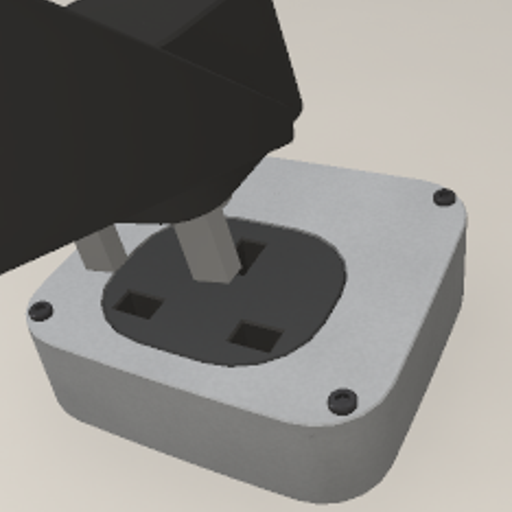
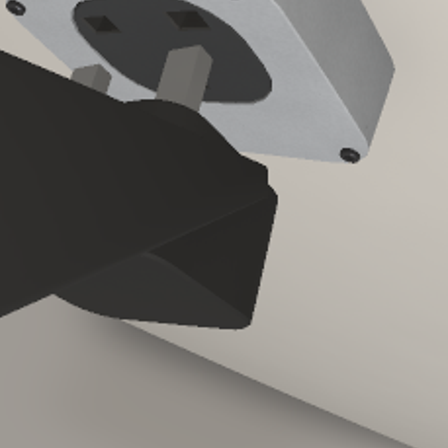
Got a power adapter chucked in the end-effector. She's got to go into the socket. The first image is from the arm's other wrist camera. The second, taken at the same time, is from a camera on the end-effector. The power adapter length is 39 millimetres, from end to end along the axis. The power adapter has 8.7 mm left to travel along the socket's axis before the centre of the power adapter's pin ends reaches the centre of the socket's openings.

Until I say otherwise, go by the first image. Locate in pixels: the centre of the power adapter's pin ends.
[190, 237]

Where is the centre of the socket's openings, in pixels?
[222, 282]

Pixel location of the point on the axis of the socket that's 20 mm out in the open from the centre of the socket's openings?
[204, 185]

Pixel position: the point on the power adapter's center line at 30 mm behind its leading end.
[130, 72]

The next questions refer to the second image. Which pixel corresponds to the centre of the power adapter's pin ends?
[169, 90]

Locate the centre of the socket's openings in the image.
[168, 53]

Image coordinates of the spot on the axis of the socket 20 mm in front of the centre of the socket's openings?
[126, 140]

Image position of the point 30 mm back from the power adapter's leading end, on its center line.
[126, 239]

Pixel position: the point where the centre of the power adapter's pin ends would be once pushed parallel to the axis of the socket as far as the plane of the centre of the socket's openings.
[187, 53]

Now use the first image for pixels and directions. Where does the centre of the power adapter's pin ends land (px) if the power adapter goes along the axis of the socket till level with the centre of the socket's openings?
[199, 277]

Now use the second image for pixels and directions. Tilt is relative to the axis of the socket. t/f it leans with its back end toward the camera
true

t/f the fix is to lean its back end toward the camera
false

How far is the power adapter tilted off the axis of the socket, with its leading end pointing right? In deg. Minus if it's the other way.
-8

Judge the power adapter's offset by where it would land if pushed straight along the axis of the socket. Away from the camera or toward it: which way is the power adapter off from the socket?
toward

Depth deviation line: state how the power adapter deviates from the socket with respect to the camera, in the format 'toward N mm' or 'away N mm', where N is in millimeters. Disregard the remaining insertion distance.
toward 3.4 mm

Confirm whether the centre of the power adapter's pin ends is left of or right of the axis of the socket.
right

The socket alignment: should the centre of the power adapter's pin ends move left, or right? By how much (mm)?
left, 3.2 mm

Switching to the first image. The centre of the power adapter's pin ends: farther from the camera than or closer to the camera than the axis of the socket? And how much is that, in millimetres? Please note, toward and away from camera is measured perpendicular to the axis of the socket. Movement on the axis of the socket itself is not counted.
farther, 2.8 mm

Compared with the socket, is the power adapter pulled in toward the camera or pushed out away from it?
Pushed out
